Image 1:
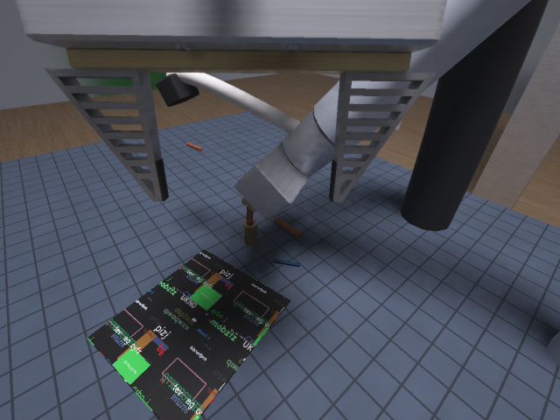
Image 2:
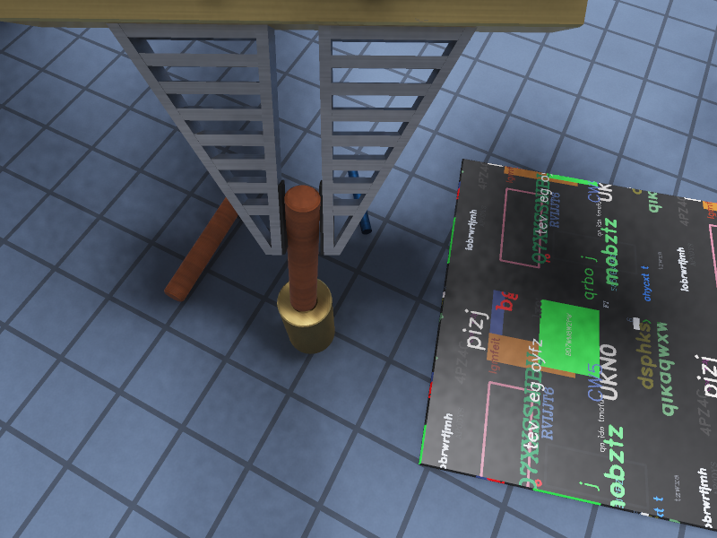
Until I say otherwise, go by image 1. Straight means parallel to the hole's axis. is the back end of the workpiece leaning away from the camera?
no
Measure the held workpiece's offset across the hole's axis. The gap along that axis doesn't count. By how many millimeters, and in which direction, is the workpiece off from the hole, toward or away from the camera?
1 mm away from the camera
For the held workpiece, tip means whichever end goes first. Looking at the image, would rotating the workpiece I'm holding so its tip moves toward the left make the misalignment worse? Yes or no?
Yes
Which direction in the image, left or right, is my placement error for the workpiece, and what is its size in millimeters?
Left, 1 mm
